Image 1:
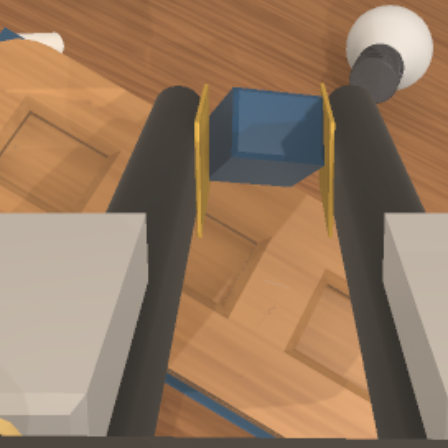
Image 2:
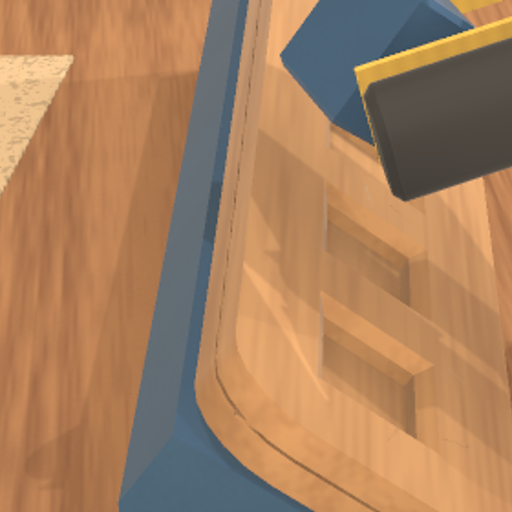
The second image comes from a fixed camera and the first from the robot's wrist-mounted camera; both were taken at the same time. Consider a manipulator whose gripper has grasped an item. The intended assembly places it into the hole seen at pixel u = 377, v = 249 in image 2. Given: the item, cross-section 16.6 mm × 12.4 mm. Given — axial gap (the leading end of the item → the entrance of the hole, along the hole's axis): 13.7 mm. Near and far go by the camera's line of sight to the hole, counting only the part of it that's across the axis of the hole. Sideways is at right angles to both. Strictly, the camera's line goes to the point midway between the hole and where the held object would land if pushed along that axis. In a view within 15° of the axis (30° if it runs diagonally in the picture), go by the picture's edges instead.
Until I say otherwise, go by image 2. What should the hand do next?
Tilt the item's tail end 8° towards the camera, pivoting on its leading end. Turn it 28° clockwise, as seen from its tail end. Shift the item 17 mm right and 5 mm away from the camera. Then slide it straight in.
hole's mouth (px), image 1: (200, 247)
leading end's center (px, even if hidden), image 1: (248, 153)
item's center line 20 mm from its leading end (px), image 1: (279, 125)
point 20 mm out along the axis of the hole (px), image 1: (212, 223)
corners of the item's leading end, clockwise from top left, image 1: (211, 122), (285, 130), (285, 183), (209, 177)
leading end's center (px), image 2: (334, 109)
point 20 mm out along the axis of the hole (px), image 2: (462, 144)
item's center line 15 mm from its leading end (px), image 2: (400, 20)
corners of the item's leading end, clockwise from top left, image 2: (283, 65), (336, 96), (385, 152), (331, 123)
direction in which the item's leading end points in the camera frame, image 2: [-0.62, 0.73, 0.28]
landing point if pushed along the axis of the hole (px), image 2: (276, 184)
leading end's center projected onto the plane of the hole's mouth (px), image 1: (237, 173)
